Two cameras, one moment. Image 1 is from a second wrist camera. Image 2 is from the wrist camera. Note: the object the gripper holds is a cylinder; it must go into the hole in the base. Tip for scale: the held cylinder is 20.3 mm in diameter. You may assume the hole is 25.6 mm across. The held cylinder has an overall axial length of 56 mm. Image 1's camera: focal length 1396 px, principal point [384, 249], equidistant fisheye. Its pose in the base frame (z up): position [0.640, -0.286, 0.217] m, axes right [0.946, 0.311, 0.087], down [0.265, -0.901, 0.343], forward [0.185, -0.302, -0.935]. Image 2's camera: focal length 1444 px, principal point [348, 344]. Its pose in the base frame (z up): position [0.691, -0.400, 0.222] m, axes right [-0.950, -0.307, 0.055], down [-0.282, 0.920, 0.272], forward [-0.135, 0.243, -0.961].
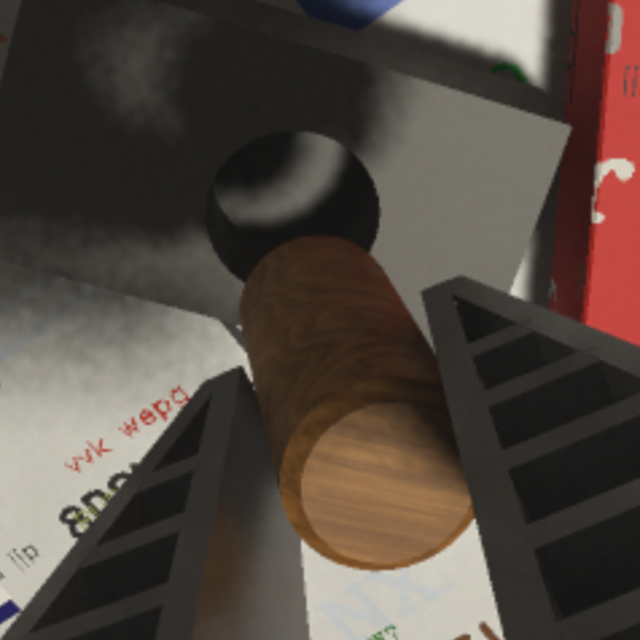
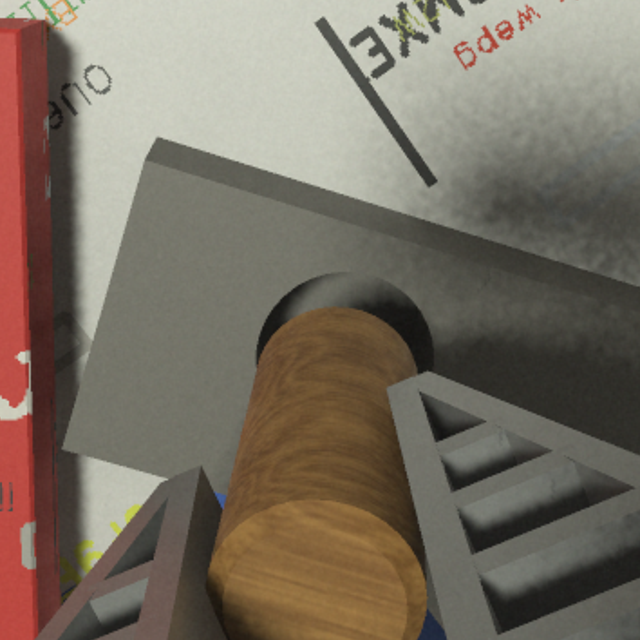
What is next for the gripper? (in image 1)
Tilt the cylinder's rear end 5 degrees left and 4 degrees away from the camera, pivoting on its tip. Shift the cylinder 1.9 mm left and 4.7 mm toward the camera. Then guide it straight in.
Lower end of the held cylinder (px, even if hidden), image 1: [315, 306]
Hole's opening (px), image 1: [292, 215]
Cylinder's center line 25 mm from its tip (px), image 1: [342, 372]
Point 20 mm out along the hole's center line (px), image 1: [296, 263]
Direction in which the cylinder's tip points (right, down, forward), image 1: [-0.17, -0.26, 0.95]
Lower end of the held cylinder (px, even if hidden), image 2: [337, 378]
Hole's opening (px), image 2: [345, 359]
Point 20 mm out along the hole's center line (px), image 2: [353, 402]
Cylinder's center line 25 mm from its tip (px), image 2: [329, 462]
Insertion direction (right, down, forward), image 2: [-0.06, -0.27, 0.96]
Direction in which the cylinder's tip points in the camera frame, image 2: [0.03, -0.35, 0.94]
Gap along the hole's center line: 24.0 mm
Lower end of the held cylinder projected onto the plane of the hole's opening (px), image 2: [329, 328]
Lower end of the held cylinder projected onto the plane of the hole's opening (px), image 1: [308, 244]

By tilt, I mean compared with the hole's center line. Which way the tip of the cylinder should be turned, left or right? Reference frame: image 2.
It should be turned to the left.
